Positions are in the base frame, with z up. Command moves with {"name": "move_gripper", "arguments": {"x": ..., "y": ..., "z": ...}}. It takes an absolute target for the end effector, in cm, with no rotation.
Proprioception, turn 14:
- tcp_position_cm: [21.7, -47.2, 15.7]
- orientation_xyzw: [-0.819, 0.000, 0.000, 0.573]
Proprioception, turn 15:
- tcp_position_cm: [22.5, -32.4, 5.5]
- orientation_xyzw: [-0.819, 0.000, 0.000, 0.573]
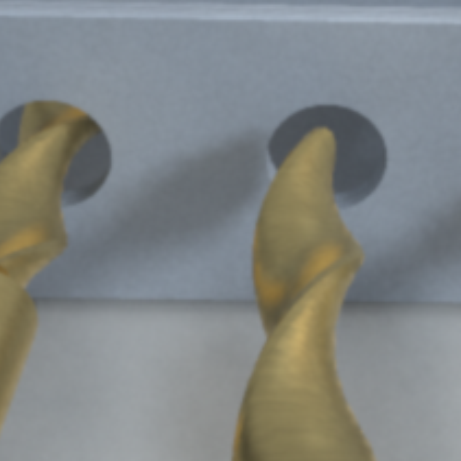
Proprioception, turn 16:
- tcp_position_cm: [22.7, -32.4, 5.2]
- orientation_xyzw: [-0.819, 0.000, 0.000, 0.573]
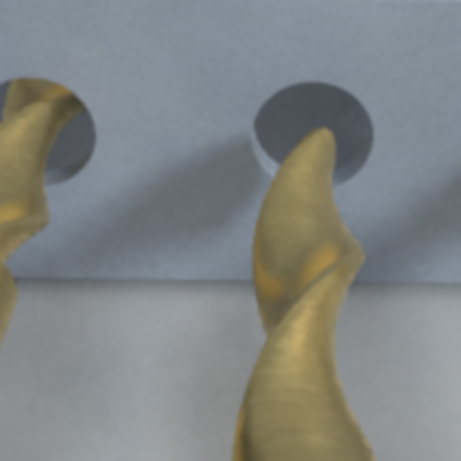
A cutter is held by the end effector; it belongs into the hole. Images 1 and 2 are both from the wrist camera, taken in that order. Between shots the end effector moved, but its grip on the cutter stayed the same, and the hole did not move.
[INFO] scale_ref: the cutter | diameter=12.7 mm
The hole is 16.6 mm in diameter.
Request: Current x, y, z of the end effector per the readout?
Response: [22.7, -32.4, 5.2]
